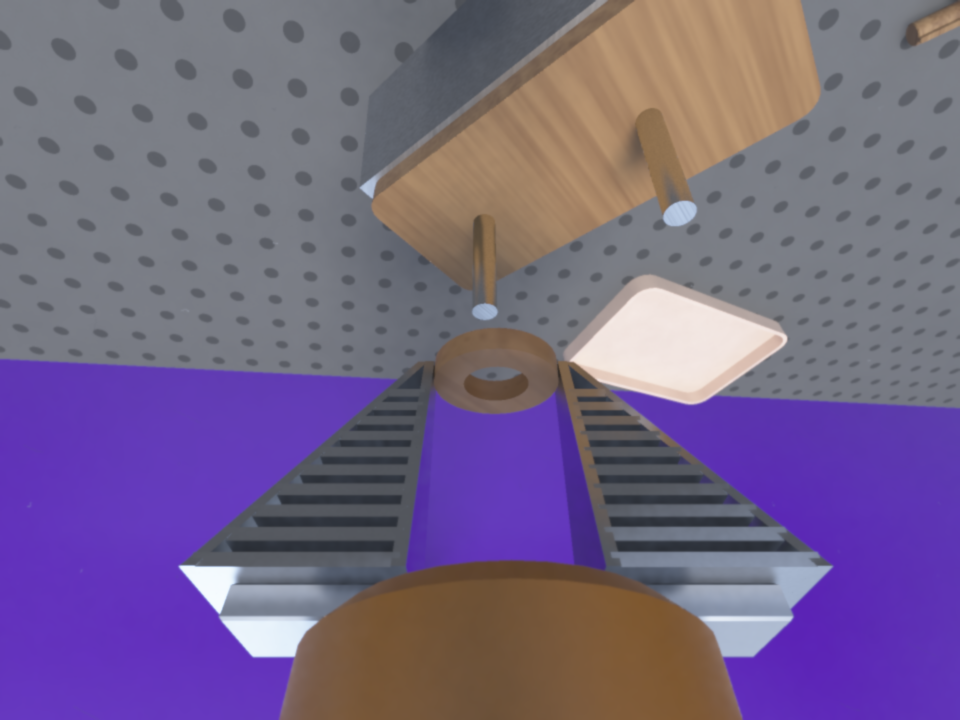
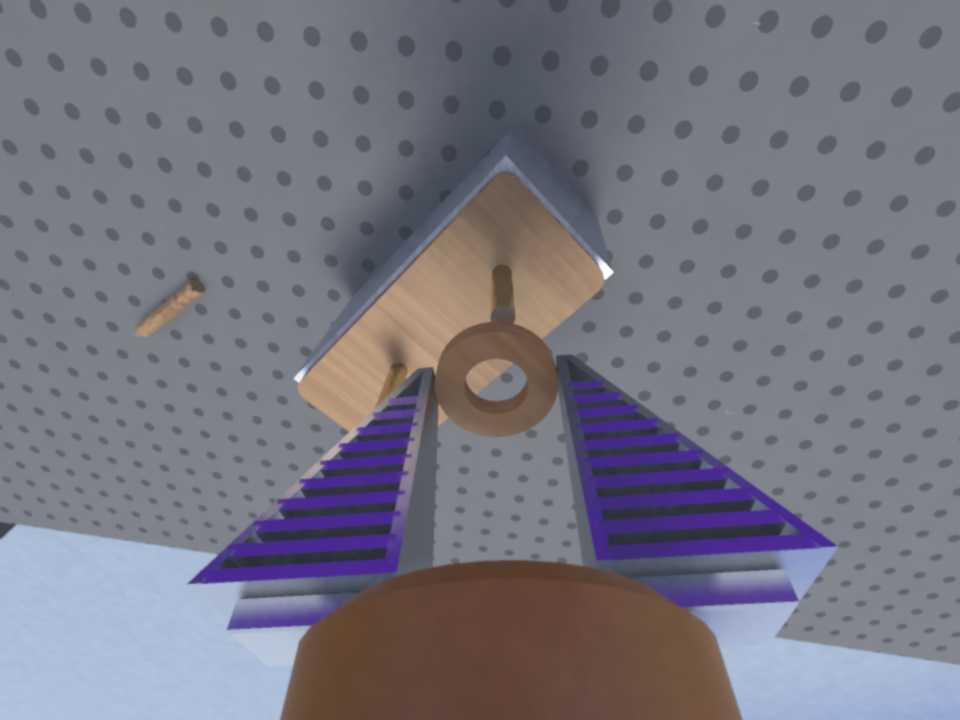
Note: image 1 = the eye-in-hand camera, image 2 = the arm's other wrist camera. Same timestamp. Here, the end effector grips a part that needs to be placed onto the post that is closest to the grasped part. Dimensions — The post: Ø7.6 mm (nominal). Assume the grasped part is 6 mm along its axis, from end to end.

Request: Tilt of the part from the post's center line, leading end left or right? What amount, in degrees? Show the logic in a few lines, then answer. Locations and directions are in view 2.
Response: Leading end at (496, 375)
10 mm back along its center line: (496, 394)
If it were straight, that would be at (496, 394)
The difference has a component of 0.0 px right
At about 3.94 px/mm, that's 0.0 / 3.94 = 0.0 mm
Its back end leans asin(0.0 / 10) = 0° that way
=> 0°

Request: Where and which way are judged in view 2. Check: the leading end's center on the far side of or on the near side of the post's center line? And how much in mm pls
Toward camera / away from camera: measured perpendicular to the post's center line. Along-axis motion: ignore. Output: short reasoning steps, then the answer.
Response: View 2: leading end at (496, 375), post at (502, 317)
View 1: leading end at (495, 364), post at (484, 311)
Let g be the gap along the axis, d the offset away from view 2's camera, and s the offset to the right in view 2
s ≈ -2.1 mm
In view 2 it looks 15.6 mm out along the axis: 0.4 g + 0.92 d + 0.02 s = 15.6
In view 1 it looks 13.8 mm out along the axis: 0.77 g - 0.63 d - 0.07 s = 13.8
Solving: g = 23.3 mm, d = 6.9 mm
=> 6.9 mm to the far side
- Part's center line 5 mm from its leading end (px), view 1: (496, 380)
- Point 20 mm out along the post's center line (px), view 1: (485, 367)
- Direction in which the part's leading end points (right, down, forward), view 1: [0.00, -0.83, 0.56]
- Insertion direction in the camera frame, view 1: [0.00, -0.83, 0.56]
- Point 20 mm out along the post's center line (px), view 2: (503, 347)
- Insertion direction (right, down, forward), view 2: [0.03, -0.48, 0.88]
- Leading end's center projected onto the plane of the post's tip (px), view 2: (496, 337)
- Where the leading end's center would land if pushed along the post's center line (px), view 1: (494, 297)
